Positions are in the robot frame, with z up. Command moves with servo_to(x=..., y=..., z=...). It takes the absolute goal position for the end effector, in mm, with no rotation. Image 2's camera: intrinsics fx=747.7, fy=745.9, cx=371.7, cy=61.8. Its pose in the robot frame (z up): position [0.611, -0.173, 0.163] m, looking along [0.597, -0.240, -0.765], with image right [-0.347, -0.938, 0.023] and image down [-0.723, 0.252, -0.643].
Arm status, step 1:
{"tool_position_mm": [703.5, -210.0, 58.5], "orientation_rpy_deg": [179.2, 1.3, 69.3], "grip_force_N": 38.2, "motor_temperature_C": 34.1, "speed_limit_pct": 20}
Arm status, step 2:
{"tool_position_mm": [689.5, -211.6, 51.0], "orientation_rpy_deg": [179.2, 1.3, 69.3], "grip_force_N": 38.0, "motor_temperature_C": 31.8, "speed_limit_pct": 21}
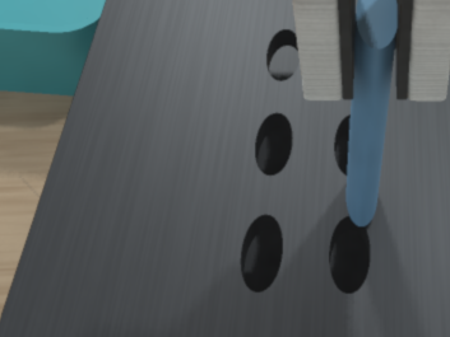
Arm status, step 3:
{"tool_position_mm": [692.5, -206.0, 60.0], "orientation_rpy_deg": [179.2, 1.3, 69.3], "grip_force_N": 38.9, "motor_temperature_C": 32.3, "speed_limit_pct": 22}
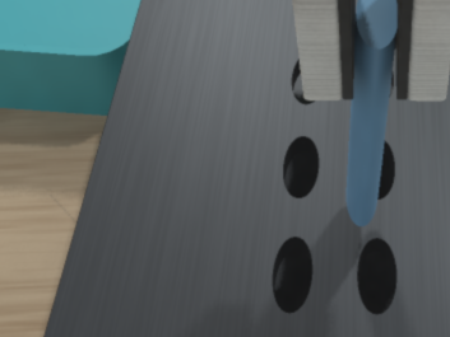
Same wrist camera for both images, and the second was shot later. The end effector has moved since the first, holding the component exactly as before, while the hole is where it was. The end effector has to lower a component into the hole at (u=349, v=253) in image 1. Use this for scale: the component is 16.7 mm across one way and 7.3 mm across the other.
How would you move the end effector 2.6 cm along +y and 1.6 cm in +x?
servo_to(x=708.5, y=-180.0, z=60.0)
